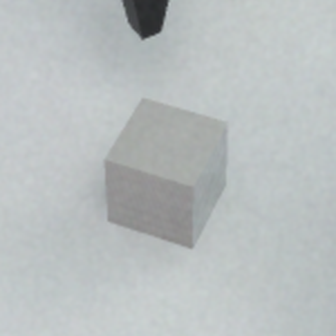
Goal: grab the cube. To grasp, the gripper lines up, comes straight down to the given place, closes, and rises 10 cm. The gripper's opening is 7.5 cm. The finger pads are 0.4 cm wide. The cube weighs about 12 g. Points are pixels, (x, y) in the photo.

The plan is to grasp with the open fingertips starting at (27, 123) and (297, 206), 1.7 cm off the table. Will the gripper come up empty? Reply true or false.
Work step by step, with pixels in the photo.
Way in: clear.
The fingers overlap it by 0.7 cm from their tips.
Width at the pads: 2.3 cm
Once gripped, the pads press on it head-on.
Weight: about 12 g
Center of mass: (167, 172), 0.2 cm horizontally from the middle of where it's gripped
The pads can hold that.
Answer: false
